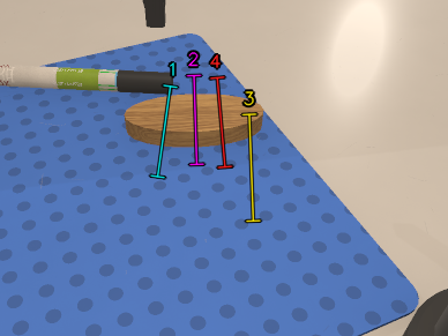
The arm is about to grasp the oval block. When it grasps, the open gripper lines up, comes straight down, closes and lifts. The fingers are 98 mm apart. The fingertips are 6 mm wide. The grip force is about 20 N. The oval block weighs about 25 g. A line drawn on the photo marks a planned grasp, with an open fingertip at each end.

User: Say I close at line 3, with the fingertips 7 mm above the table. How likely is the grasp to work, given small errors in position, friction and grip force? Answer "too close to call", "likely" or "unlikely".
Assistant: unlikely
